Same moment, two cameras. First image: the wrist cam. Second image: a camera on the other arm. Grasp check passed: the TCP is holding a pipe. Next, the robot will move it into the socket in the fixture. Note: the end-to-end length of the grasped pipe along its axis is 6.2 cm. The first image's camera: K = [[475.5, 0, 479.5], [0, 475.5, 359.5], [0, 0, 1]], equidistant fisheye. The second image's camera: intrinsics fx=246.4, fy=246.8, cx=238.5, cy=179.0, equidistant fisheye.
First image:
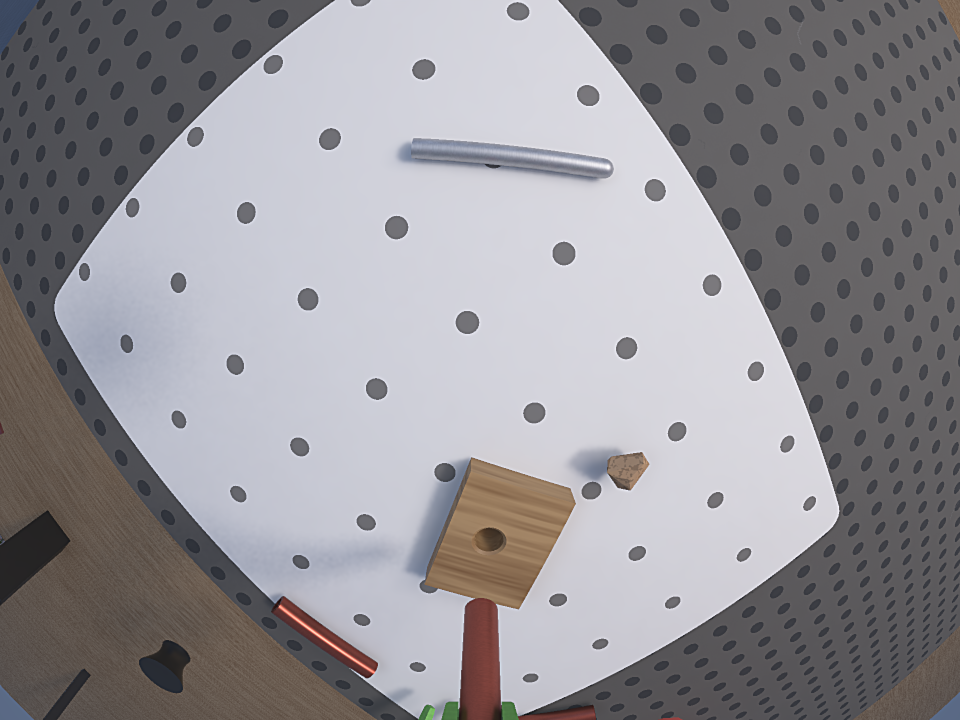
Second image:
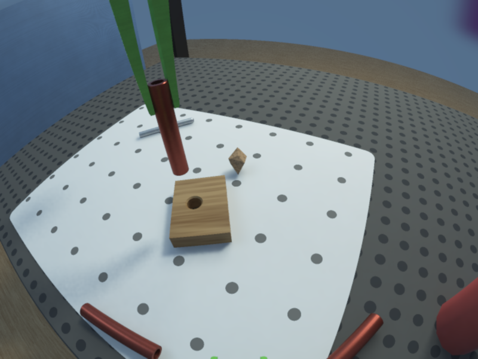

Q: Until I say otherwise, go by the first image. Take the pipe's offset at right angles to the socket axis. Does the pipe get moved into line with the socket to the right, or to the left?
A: right
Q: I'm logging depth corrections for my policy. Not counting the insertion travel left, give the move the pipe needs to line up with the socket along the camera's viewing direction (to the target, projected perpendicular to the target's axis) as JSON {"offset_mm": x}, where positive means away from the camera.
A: {"offset_mm": -3.4}
